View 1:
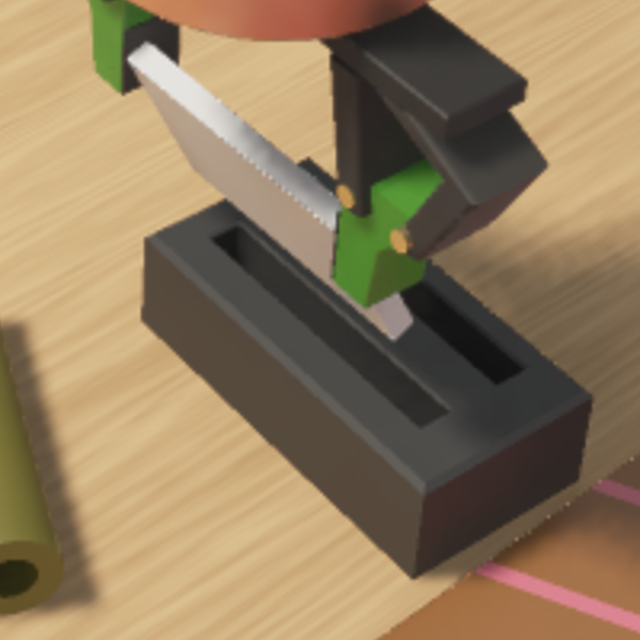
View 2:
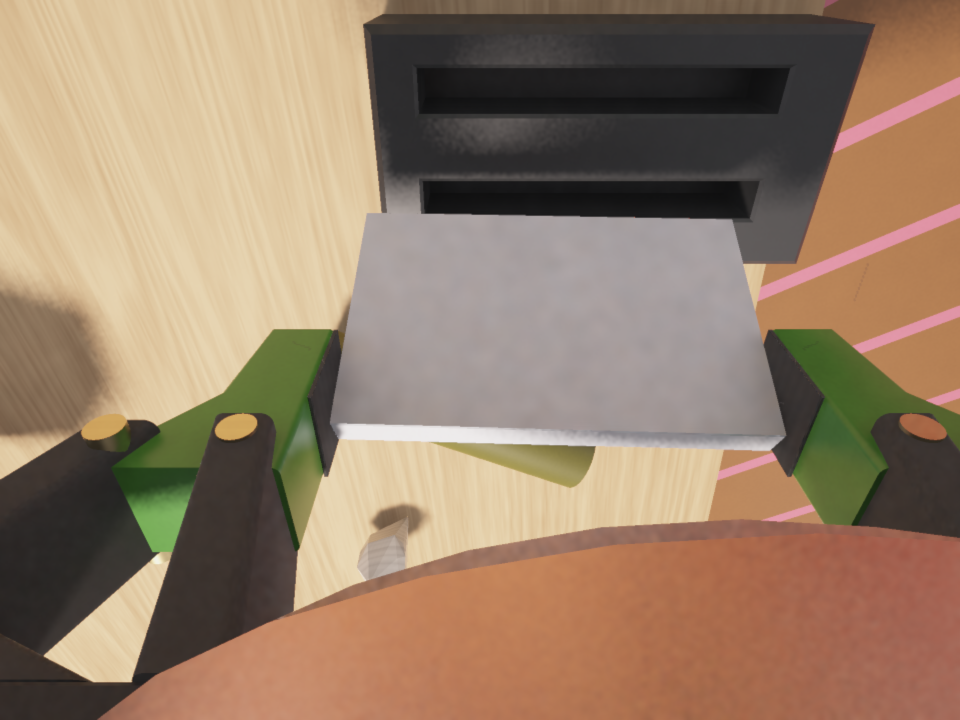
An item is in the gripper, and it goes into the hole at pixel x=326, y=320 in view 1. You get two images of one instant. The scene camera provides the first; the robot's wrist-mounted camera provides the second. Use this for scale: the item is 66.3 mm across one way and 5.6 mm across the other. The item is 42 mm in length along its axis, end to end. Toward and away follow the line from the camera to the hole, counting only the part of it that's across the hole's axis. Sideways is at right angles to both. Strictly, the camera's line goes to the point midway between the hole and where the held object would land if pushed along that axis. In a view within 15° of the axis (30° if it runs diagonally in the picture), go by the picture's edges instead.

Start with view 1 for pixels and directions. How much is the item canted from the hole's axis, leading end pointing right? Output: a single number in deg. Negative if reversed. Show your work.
Leading end at (299, 243)
30 mm back along its center line: (255, 166)
If it were straight, that would be at (308, 133)
The difference has a component of 49.8 px left
At about 4.98 px/mm, that's 49.8 / 4.98 = 10.0 mm
Its back end leans asin(10.0 / 30) = 19° that way, so its leading end points right
So: 19
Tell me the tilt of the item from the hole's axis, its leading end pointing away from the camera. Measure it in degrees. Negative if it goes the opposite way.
17
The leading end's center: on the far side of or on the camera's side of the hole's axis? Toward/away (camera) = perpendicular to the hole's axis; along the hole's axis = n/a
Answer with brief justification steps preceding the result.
View 1: leading end at (299, 243), hole at (326, 320)
View 2: leading end at (546, 226), hole at (589, 201)
Let g be the gap along the axis, d the offset away from view 1's camera, and s the offset to the right in view 1
s ≈ -7.0 mm
In view 1 it looks 15.2 mm out along the axis: 0.72 g + 0.69 d + 0.01 s = 15.2
In view 2 it looks 0.5 mm out along the axis: 0.37 g - 0.89 d - 0.28 s = 0.5
Solving: g = 14.0 mm, d = 7.5 mm
So: far side
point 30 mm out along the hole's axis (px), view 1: (336, 213)
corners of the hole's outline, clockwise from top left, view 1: (210, 236), (238, 222), (449, 409), (420, 426)
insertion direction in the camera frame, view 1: [-0.03, 0.80, 0.60]
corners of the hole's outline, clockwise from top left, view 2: (422, 182), (761, 182), (751, 219), (424, 219)
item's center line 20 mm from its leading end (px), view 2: (549, 314)
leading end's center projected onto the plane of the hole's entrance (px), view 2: (540, 200)
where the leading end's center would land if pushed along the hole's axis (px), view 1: (295, 292)
